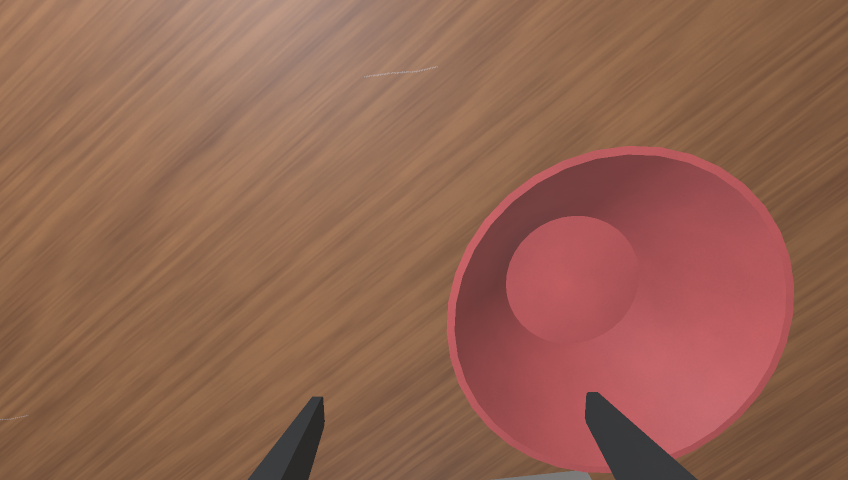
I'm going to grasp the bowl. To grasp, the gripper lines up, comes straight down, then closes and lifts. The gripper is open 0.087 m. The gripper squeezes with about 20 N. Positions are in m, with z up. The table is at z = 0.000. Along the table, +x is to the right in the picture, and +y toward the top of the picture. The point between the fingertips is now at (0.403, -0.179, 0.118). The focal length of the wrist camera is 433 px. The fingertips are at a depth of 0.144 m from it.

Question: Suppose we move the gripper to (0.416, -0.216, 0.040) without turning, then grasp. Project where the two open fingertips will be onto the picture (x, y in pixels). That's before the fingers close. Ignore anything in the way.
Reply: (384, 384) and (550, 382)

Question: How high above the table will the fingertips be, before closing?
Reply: 0.040 m

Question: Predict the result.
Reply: It swings in the fingers, since they grip too far from its center of mass.

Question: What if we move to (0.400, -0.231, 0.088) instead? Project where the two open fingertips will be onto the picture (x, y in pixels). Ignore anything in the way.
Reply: (339, 477) and (544, 474)

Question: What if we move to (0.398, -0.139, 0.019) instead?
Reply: (353, 233) and (515, 231)

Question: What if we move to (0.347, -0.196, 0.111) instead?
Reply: (172, 439) and (417, 435)

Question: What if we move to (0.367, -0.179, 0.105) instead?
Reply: (232, 388) and (472, 384)
